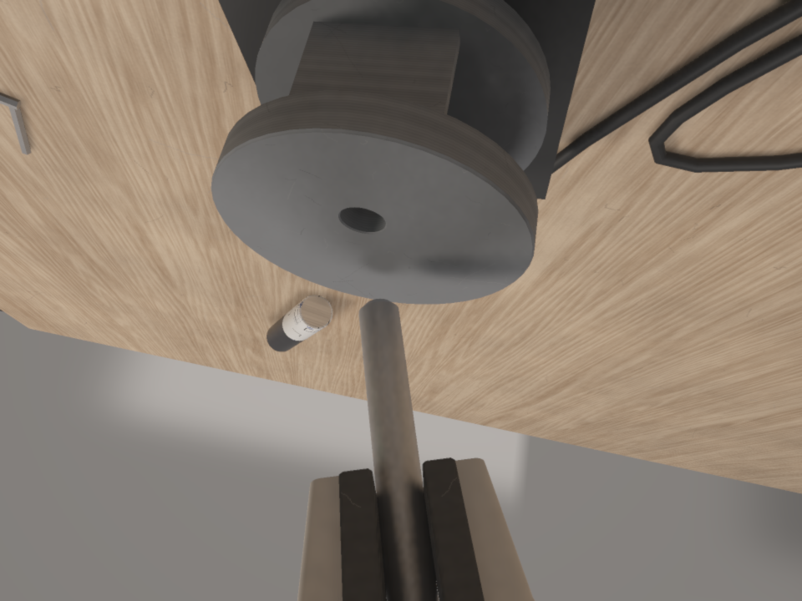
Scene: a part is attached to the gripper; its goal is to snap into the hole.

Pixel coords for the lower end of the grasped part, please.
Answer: (378, 304)
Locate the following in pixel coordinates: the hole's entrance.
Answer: (362, 221)
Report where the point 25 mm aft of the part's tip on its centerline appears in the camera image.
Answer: (392, 425)
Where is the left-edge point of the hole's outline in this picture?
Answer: (339, 215)
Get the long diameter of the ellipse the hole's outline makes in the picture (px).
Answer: 47
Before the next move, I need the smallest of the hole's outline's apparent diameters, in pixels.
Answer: 23
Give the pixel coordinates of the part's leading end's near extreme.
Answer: (379, 298)
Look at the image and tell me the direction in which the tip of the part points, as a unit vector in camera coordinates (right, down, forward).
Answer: [-0.12, -0.87, 0.47]
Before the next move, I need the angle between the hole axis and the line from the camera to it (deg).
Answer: 61
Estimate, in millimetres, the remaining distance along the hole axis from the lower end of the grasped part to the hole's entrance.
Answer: 8.6 mm
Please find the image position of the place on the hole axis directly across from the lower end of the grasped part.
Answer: (352, 263)
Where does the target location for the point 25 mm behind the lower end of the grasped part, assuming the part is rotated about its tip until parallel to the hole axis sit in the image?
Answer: (352, 426)
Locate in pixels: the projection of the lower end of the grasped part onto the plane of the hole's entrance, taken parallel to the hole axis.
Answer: (386, 267)
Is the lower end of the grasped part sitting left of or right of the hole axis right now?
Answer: right
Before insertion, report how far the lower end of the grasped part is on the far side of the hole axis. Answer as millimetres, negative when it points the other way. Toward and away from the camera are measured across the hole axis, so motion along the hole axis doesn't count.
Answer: 16.8
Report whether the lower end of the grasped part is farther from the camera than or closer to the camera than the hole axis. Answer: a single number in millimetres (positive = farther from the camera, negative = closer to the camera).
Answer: 16.8
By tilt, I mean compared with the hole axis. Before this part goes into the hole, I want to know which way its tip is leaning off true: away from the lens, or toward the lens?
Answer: Away from the lens
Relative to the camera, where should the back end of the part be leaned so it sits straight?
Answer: Away from the camera
